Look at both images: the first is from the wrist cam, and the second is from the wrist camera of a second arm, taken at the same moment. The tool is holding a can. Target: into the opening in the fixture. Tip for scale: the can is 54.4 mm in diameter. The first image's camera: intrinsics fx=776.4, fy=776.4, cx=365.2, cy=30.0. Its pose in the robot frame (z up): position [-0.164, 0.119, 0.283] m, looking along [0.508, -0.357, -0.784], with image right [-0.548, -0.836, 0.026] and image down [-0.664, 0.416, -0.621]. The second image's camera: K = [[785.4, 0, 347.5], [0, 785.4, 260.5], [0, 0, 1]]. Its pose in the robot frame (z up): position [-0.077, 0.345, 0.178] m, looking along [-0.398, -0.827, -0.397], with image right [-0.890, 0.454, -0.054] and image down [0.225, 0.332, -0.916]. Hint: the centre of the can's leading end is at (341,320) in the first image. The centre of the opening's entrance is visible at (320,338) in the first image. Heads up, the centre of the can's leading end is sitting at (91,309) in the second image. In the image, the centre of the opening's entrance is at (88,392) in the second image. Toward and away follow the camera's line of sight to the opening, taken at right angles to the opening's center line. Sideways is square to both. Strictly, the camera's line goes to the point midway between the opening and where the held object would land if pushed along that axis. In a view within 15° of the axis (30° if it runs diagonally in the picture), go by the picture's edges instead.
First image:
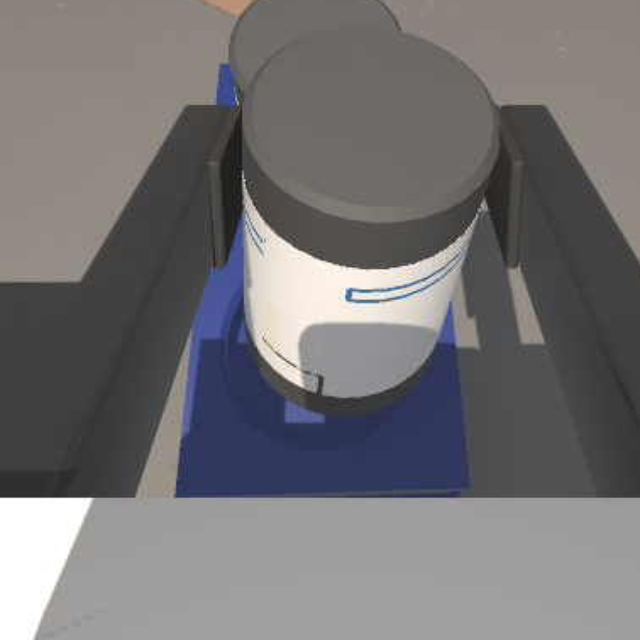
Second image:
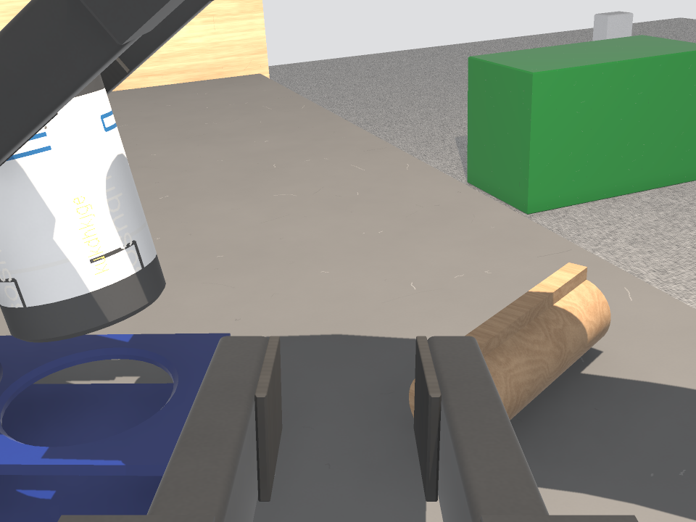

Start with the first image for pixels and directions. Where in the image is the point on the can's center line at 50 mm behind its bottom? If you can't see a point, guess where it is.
(356,218)
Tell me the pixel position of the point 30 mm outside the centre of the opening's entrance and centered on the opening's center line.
(318,305)
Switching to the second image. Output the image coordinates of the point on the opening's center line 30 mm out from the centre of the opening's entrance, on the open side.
(72,318)
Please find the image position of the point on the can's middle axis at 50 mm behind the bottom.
(43,173)
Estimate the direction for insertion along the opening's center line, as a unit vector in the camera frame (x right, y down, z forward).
[0.05, 0.92, 0.40]
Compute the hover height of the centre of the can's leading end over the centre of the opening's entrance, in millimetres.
30 mm
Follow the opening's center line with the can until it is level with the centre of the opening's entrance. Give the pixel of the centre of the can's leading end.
(106,382)
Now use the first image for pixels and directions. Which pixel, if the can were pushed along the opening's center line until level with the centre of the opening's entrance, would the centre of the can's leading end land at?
(341,351)
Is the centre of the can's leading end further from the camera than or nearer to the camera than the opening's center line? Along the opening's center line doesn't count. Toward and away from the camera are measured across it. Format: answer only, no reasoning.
Nearer
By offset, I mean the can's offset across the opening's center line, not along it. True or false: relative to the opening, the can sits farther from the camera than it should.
False
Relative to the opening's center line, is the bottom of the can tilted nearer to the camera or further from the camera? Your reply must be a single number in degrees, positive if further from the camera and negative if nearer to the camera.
-10
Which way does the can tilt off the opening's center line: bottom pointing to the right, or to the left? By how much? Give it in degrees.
Left, 5°
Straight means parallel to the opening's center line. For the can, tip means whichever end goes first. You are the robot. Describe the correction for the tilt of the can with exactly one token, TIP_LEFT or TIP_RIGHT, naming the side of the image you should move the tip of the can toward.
TIP_RIGHT
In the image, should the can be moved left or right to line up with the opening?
Left
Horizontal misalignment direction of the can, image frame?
right
